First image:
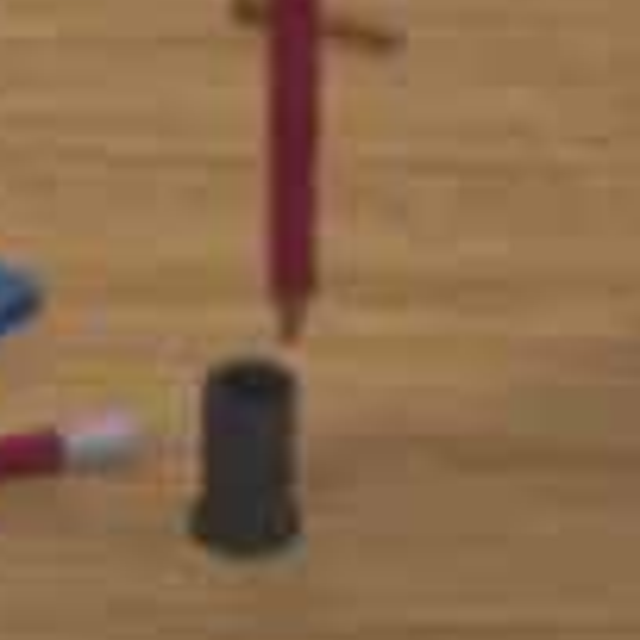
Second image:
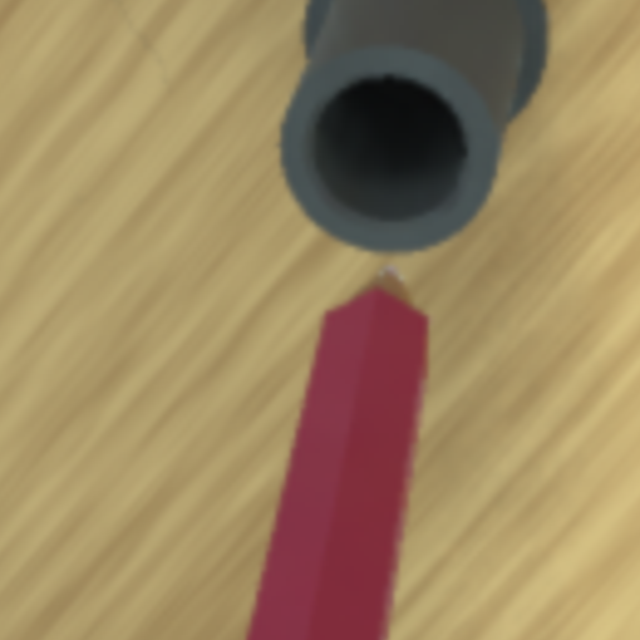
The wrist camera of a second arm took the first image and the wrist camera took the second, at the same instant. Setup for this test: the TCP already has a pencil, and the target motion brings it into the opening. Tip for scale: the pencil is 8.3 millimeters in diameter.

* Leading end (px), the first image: (290, 359)
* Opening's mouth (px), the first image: (250, 384)
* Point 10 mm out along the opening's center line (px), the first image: (252, 333)
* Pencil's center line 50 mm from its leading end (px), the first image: (293, 80)
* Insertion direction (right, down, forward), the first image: [-0.01, 0.76, 0.65]
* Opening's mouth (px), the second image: (388, 151)
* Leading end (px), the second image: (390, 270)
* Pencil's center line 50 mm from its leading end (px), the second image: (331, 575)
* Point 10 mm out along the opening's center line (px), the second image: (373, 198)
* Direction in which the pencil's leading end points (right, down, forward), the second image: [0.01, -0.35, 0.94]
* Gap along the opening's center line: 1 mm
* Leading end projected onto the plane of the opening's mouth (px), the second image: (392, 263)
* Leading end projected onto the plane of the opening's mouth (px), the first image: (289, 365)
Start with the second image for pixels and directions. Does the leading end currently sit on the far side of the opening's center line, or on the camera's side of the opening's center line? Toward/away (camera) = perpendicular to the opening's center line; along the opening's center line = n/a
Far side
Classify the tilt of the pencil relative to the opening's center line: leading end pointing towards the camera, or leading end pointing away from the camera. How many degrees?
Away, 1°
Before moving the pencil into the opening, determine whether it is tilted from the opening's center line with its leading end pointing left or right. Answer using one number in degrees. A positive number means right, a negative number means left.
-2
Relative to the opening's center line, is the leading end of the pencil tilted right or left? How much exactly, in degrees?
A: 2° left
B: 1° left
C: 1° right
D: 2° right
A
